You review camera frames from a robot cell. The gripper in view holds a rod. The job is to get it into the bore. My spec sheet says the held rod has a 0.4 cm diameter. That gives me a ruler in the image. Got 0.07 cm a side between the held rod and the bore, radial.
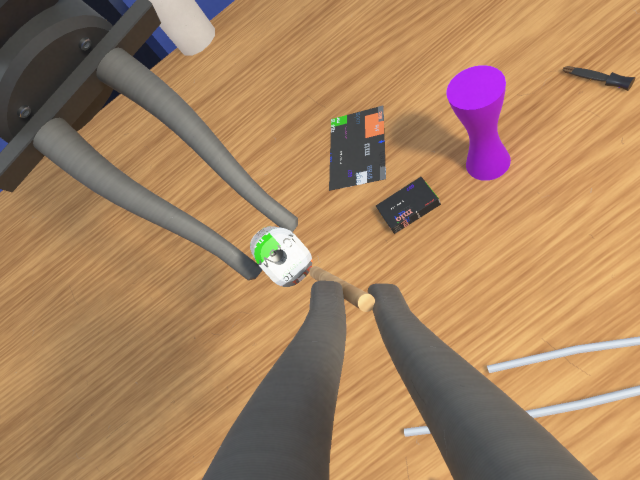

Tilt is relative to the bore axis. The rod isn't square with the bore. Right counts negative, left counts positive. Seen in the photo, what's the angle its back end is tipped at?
-2°
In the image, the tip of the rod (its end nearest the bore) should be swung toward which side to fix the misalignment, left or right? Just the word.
right
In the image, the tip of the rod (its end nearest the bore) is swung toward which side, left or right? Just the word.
left
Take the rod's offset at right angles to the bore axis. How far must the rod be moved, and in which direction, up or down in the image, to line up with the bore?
4.3 mm up
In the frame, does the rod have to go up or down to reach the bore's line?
It has to go up in the frame.
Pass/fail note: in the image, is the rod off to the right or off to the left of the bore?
Off to the right
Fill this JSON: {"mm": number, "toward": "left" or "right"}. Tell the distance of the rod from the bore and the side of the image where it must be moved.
{"mm": 10.9, "toward": "left"}
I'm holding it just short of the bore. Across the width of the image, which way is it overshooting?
To the right.
